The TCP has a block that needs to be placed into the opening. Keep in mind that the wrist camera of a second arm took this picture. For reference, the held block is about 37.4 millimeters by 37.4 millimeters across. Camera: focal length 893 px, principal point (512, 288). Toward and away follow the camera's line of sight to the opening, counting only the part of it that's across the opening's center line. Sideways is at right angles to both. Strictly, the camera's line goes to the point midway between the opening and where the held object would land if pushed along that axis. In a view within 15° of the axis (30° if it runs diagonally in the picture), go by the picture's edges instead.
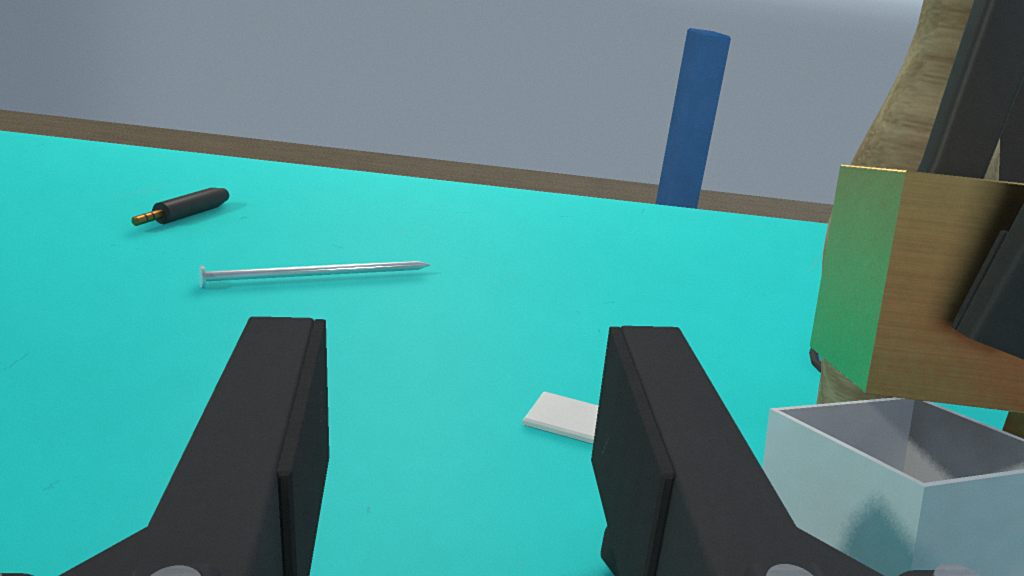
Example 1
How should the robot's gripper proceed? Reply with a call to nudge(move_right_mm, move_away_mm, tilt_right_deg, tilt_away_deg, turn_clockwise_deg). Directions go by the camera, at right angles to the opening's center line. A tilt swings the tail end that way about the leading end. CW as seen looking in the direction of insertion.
nudge(-0.1, -3.7, -2, -2, -26)
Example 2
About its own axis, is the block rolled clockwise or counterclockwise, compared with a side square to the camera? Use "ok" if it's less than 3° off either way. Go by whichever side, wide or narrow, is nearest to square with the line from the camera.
Counterclockwise
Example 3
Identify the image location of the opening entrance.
(918, 434)
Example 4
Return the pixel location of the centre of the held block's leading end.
(928, 379)
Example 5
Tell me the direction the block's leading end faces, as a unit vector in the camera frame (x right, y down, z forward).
[-0.11, 0.98, 0.17]
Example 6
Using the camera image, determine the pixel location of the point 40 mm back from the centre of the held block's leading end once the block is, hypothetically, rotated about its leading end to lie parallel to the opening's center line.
(959, 179)
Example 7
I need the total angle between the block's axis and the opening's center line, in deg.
3°
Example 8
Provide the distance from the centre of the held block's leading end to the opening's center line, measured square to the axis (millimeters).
3.7 mm
